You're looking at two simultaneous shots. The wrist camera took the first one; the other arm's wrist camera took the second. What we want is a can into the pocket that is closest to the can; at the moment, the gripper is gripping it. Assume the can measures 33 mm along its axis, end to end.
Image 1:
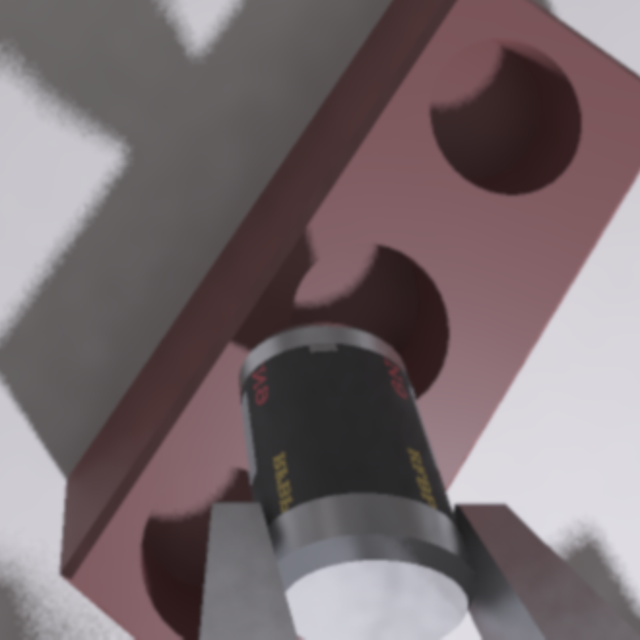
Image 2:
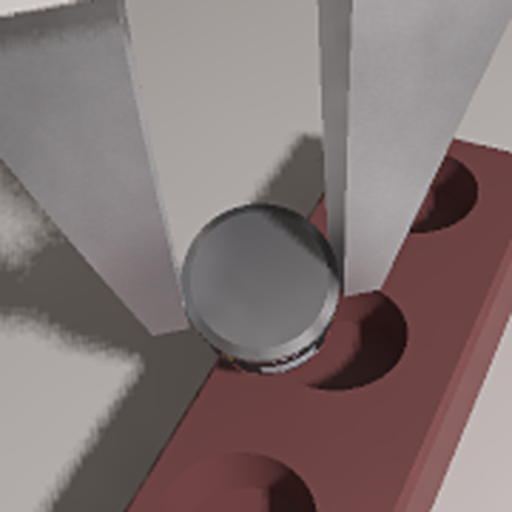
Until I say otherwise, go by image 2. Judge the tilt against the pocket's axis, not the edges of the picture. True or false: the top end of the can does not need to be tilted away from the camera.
False

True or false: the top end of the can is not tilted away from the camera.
True

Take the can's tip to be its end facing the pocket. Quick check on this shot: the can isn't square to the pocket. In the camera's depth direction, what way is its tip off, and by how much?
Away from the camera, 33°

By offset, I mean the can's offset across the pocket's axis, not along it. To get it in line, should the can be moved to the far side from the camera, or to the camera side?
To the far side from the camera, 3 mm.

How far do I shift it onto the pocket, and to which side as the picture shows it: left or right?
15 mm to the right
